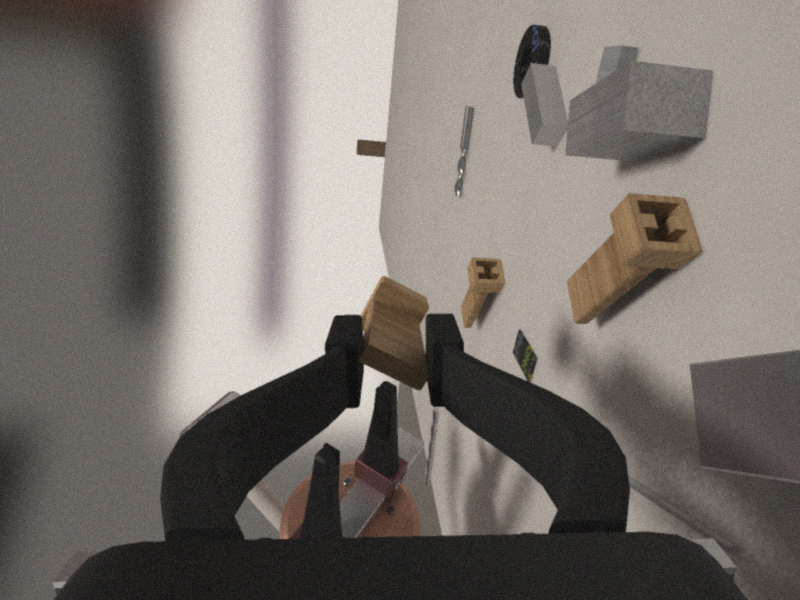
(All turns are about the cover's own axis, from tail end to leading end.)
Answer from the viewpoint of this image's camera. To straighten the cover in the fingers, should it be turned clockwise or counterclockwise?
counterclockwise
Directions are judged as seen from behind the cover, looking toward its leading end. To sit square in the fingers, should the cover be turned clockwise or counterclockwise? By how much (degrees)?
28.9° counterclockwise
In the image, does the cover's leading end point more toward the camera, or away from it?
away
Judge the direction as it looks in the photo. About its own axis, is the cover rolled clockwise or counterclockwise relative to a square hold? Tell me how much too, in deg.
28.9° clockwise
